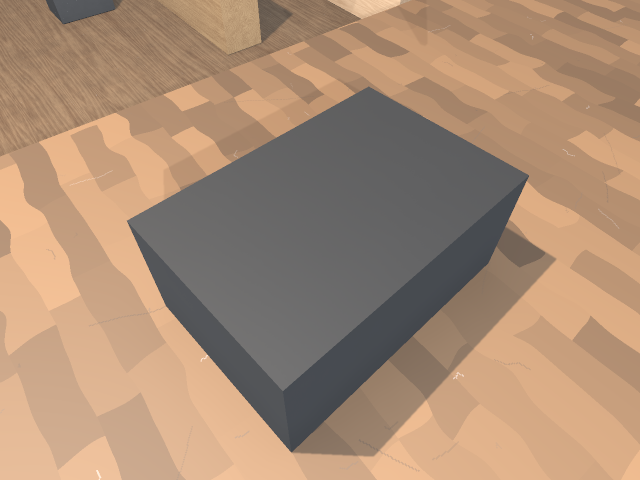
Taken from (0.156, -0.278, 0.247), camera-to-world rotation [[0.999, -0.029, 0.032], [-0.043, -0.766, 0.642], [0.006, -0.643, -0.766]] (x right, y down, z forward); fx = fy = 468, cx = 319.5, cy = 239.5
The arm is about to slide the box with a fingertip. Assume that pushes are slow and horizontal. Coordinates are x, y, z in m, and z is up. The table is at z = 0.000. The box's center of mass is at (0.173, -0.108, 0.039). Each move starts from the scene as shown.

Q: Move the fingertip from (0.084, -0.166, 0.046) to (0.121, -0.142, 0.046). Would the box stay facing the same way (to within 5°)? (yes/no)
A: yes

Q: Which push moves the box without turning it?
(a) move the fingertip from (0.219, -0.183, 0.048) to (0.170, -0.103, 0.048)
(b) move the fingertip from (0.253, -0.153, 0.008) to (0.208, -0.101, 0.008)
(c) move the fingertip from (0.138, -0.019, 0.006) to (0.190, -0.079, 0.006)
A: (a)

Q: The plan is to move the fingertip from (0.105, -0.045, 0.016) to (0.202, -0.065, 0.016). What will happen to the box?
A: It slides, and turns clockwise by about 35° (seen from above).

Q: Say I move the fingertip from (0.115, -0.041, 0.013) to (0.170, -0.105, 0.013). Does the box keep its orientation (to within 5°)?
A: Yes
